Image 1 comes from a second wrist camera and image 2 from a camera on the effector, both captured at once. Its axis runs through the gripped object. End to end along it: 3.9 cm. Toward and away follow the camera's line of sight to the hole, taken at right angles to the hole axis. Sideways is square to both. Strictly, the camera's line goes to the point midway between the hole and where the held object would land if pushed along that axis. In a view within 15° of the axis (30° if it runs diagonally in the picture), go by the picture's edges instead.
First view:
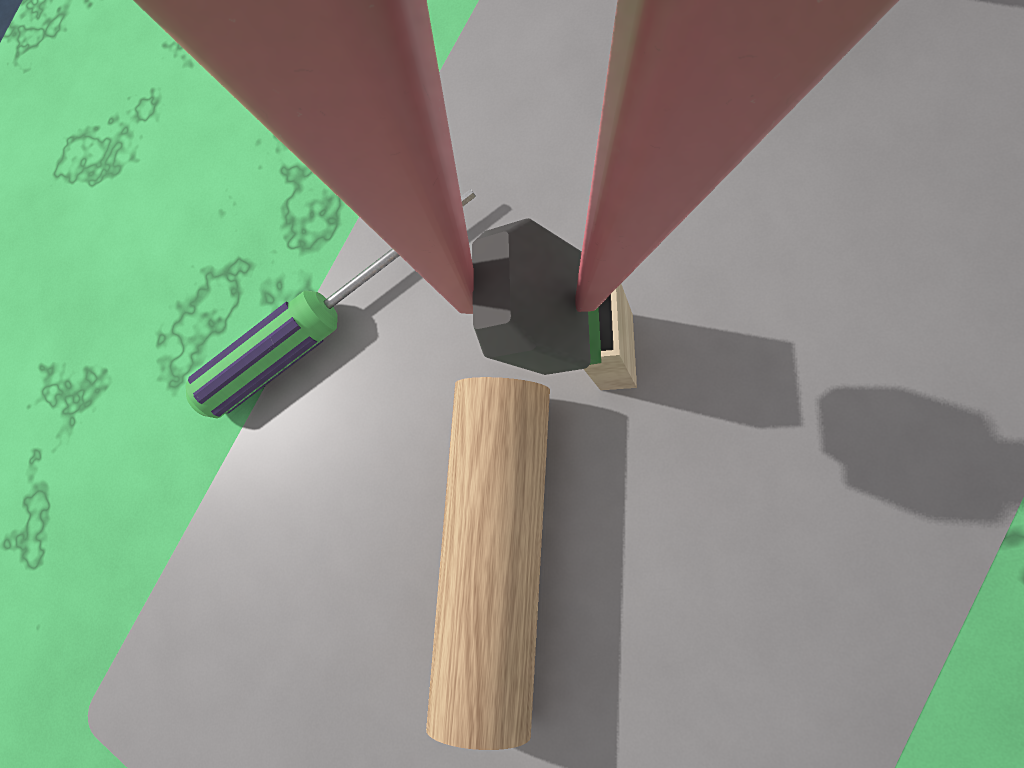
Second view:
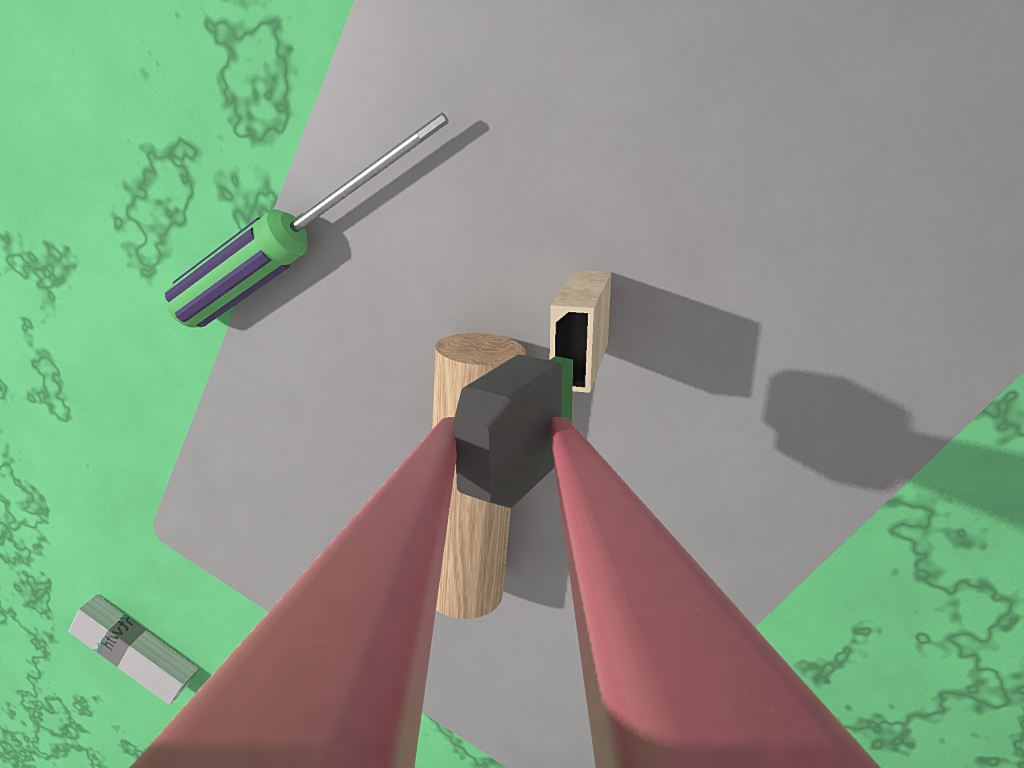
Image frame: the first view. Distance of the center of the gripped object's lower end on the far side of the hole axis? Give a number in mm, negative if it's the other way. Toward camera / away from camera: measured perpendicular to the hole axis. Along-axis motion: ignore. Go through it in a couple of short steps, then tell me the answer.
The first view: tip at [583, 323], hole at [595, 312]
The second view: tip at [557, 394], hole at [570, 349]
Let g be the gap along the axis, d the offset away from the first view's camera, and s the offset to the right in the first view
s ≈ -3.8 mm
In the first view it looks -1.0 mm out along the axis: 0.34 g + 0.94 d + 0.03 s = -1.0
In the second view it looks 11.8 mm out along the axis: 0.36 g - 0.61 d - 0.71 s = 11.8
Solving: g = 14.7 mm, d = -6.3 mm
=> -6.3
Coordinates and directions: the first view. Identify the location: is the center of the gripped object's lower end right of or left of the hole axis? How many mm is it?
Left, 3.8 mm
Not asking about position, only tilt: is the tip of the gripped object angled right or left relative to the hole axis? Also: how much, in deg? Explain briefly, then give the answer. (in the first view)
Tip at [583, 323]
30 mm back along its center line: [515, 291]
If it were straight, that would be at [557, 280]
The difference has a component of 42.3 px left
At about 4.95 px/mm, that's 42.3 / 4.95 = 8.5 mm
Its rear end leans asin(8.5 / 30) = 16° that way, so its tip points right
=> Right, 16°
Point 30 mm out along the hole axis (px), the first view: [573, 272]
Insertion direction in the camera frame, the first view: [0.28, 0.21, 0.94]
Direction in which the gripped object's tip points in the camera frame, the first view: [0.56, 0.15, 0.81]
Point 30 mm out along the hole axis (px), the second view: [549, 391]
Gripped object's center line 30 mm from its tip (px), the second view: [494, 443]
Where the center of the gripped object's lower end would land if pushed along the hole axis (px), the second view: [567, 374]
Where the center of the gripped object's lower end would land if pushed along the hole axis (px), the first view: [593, 338]
